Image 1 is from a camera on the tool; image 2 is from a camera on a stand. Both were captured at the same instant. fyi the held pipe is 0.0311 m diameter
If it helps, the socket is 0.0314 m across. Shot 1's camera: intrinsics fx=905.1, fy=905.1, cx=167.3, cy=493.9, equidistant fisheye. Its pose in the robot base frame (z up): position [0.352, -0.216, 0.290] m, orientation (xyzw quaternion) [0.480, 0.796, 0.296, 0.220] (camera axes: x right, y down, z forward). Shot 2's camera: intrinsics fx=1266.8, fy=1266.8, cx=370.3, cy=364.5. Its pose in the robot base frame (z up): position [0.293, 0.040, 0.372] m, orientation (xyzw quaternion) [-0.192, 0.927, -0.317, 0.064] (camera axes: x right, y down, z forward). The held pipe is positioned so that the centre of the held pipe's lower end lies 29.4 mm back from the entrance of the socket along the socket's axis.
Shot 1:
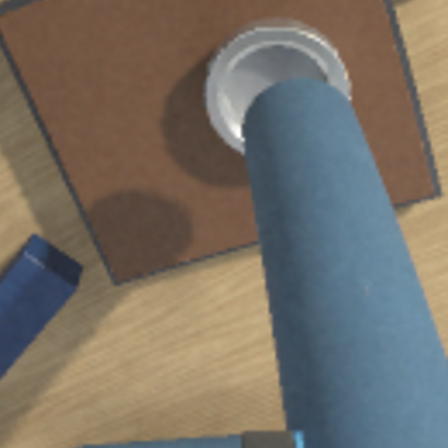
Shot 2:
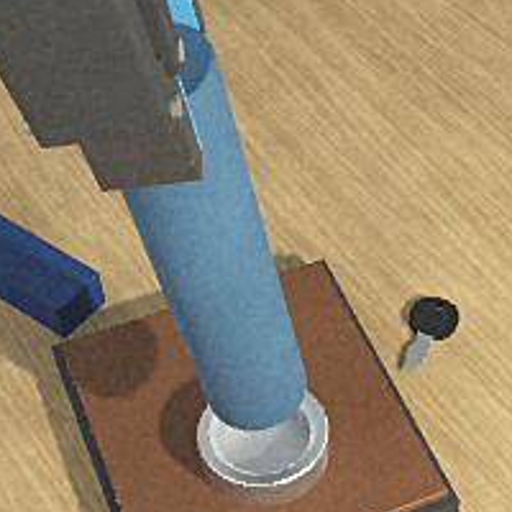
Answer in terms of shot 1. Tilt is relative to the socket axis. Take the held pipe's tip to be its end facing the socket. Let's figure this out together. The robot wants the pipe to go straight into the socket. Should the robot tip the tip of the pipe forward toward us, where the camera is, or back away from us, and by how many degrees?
Back away from us, 7.3 degrees.

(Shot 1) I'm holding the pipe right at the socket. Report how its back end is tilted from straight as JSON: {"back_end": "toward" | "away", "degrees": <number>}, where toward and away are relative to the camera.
{"back_end": "away", "degrees": 7.3}

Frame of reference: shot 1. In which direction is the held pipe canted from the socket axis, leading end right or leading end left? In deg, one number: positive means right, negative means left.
-2.8

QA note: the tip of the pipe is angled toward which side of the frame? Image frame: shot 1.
Left
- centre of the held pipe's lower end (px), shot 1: (299, 130)
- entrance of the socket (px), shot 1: (277, 96)
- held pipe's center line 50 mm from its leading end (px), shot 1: (327, 230)
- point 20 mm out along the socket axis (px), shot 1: (280, 118)
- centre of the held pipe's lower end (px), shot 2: (257, 387)
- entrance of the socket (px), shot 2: (262, 429)
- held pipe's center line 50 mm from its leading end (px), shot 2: (224, 292)
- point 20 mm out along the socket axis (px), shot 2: (258, 393)
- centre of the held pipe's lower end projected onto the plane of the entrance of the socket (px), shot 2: (263, 441)
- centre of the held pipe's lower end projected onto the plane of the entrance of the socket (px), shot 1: (293, 97)

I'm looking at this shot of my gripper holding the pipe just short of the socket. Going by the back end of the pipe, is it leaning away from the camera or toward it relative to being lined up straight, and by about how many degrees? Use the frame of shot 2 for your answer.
Toward the camera, 3.7°

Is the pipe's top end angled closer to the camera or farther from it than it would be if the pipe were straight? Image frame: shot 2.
It's angled closer to the camera.
